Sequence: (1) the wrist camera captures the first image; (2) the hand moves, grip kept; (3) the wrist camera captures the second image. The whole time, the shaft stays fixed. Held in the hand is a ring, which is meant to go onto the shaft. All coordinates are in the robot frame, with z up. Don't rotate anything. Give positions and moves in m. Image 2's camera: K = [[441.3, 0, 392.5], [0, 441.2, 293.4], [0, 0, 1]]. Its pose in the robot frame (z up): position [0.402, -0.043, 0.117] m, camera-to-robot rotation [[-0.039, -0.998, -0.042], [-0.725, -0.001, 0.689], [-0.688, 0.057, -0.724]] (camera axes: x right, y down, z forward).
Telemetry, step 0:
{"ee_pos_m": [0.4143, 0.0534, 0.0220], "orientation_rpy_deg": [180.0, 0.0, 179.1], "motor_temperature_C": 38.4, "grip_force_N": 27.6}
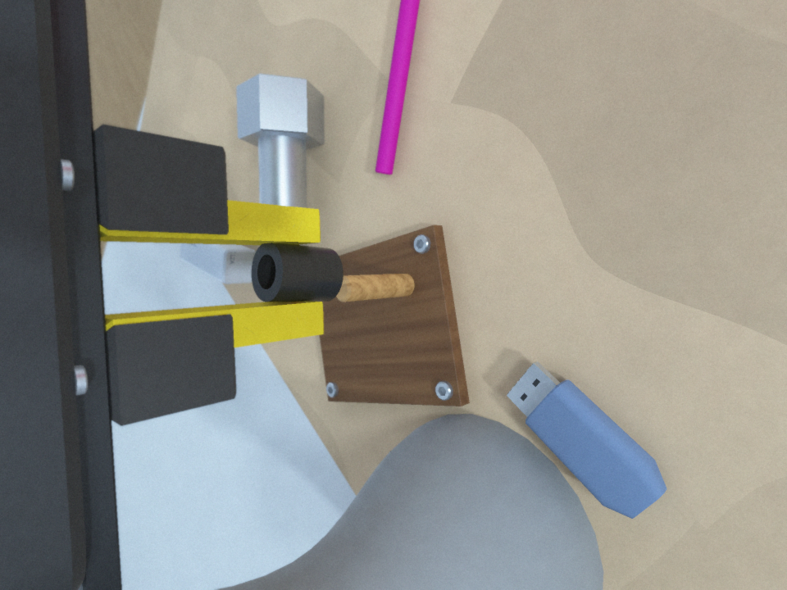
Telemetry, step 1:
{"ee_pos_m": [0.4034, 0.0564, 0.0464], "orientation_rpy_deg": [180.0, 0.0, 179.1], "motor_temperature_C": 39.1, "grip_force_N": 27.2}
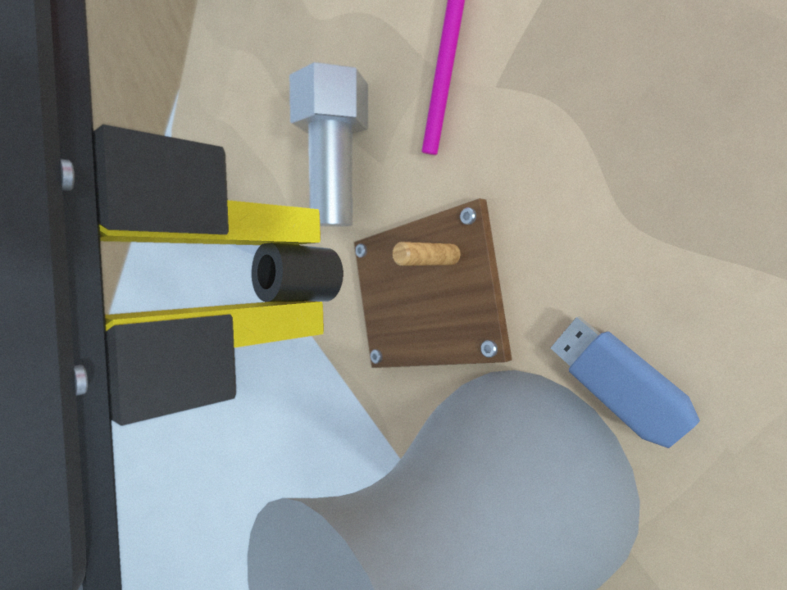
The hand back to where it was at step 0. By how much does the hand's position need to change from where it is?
[0.0109, -0.0030, -0.0244]
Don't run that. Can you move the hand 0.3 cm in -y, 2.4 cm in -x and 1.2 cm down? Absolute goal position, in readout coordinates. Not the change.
[0.3794, 0.0534, 0.0344]
